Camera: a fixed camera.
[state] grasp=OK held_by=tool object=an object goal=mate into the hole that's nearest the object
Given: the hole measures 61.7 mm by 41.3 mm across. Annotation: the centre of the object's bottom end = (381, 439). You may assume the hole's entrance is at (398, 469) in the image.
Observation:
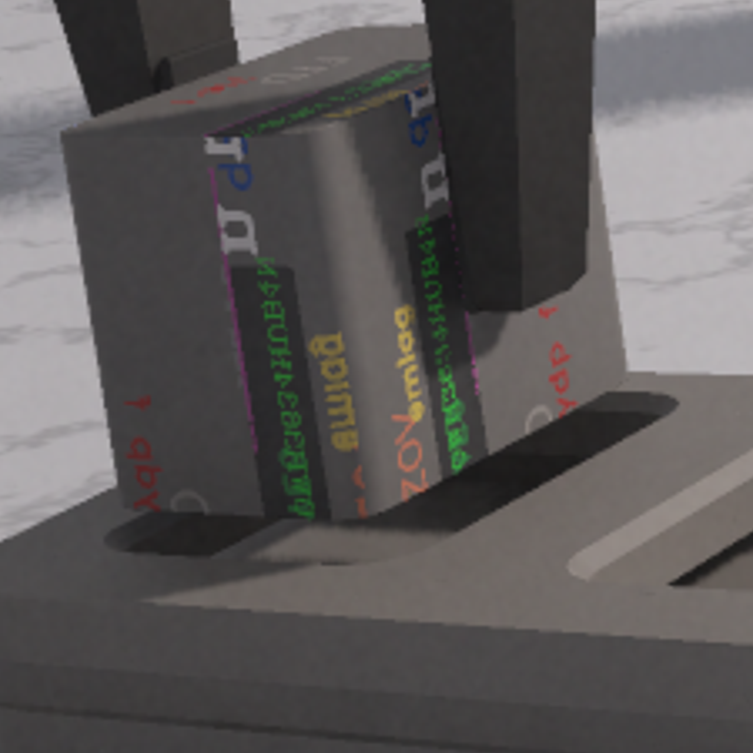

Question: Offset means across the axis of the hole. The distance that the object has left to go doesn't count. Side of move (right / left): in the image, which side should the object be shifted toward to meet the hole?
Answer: Right
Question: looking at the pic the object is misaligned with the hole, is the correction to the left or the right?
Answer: to the right
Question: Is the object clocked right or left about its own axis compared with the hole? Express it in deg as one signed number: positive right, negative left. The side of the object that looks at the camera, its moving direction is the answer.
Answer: 0
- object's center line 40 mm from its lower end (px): (331, 107)
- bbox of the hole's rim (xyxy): [96, 388, 683, 562]
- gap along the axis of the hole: 4.2 mm
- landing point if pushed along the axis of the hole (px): (386, 473)
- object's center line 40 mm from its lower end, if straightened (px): (331, 107)
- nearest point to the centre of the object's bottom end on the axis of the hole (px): (393, 434)
